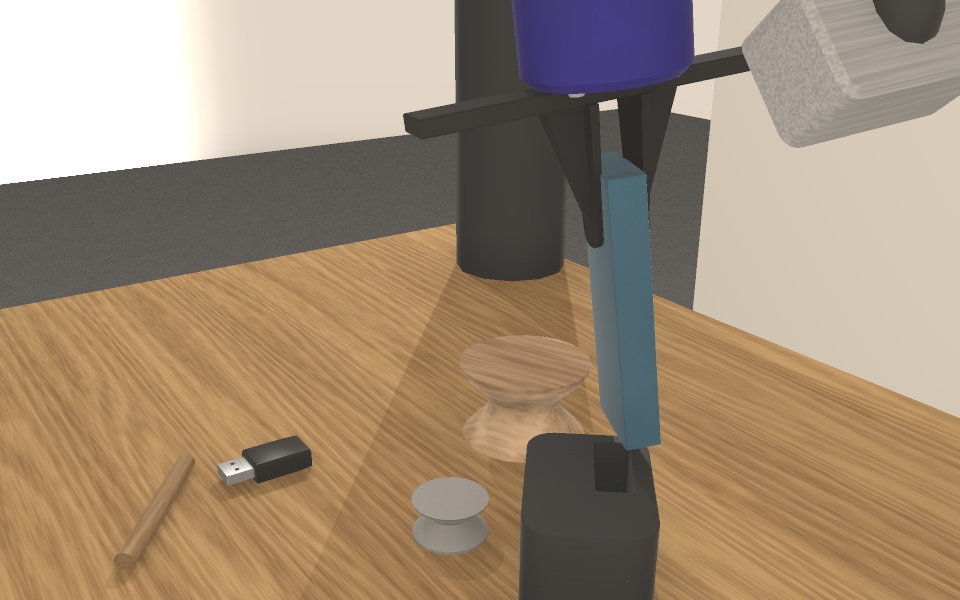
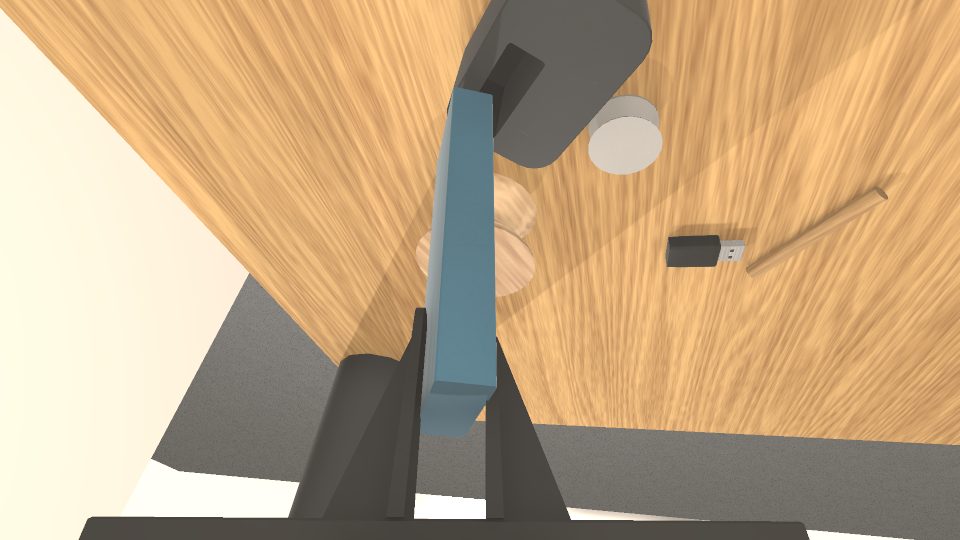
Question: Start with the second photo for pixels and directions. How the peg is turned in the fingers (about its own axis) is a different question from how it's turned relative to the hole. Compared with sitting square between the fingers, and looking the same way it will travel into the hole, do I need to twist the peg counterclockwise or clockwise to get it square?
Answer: counterclockwise
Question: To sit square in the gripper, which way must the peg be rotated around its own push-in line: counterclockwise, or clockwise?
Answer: It must be rotated counterclockwise, by 13 degrees.
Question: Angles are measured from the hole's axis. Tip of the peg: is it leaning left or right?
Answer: Left.
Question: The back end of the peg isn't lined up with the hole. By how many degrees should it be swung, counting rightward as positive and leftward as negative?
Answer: -8°
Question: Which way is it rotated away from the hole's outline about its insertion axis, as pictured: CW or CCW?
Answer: CCW
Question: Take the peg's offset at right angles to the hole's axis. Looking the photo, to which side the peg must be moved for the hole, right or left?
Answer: Right
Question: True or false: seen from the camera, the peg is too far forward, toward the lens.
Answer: False
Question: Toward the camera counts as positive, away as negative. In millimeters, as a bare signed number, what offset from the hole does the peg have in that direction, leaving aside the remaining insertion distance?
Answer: -12
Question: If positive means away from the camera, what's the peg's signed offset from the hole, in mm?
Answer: +12 mm
